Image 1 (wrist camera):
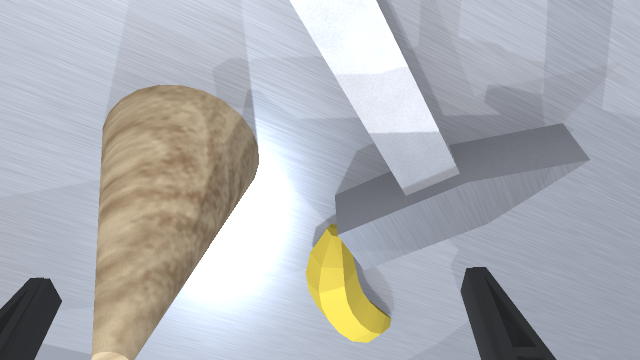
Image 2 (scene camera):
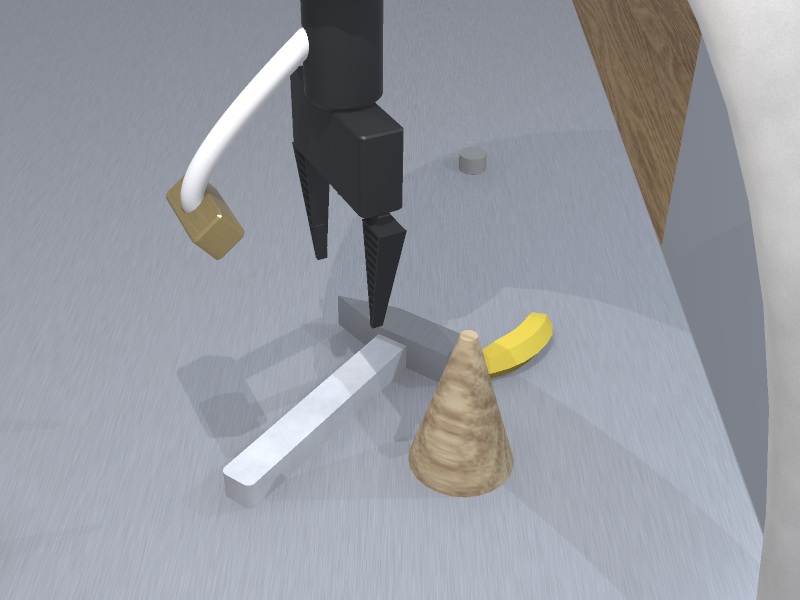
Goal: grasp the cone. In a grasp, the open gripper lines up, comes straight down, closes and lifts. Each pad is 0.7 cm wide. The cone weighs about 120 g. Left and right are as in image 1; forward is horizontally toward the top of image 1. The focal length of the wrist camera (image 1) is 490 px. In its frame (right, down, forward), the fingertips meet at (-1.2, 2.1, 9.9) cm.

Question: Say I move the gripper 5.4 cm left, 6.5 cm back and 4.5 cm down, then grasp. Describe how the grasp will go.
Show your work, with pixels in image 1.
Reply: Open fingertips: (16, 306) and (248, 300)
Their height above the table: 8.9 cm
Way in: clear.
The fingers overlap it by 2.4 cm from their tips.
Width at the pads: 2.4 cm
Once gripped, the pads press on it about 15° from head-on.
Weight: about 120 g
Center of mass: (167, 197), 0.2 cm horizontally from the middle of where it's gripped
The pads can hold that.
Answer: It's held firmly, and lifts cleanly.

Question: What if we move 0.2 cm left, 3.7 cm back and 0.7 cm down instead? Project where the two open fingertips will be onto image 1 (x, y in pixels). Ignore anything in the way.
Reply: (109, 357) and (424, 349)

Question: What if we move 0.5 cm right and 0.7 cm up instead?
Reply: (70, 320) and (500, 309)

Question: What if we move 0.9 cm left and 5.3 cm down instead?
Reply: (98, 140) and (384, 134)

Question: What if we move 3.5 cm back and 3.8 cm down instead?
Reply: (146, 261) and (412, 254)
